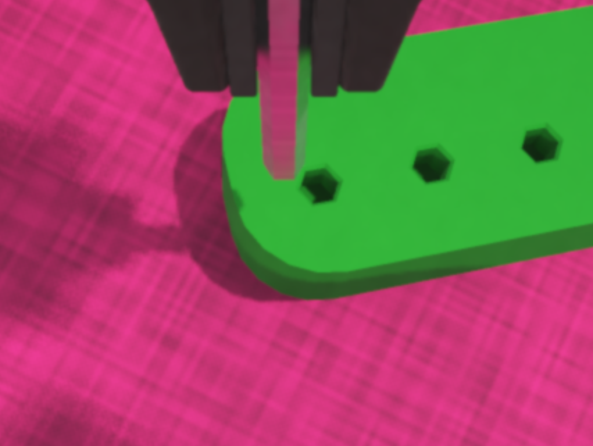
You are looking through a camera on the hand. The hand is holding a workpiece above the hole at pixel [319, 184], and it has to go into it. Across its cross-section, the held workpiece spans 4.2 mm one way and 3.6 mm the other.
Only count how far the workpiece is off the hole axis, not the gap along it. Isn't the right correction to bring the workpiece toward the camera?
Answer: No

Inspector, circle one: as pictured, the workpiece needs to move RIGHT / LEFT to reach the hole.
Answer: Right

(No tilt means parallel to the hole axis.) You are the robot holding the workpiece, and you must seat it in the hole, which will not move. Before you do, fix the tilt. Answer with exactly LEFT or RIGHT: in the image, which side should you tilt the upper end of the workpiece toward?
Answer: RIGHT

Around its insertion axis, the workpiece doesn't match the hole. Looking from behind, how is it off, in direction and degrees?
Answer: Clockwise by 13°

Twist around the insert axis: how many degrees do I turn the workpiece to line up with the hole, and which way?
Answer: 13°, counterclockwise
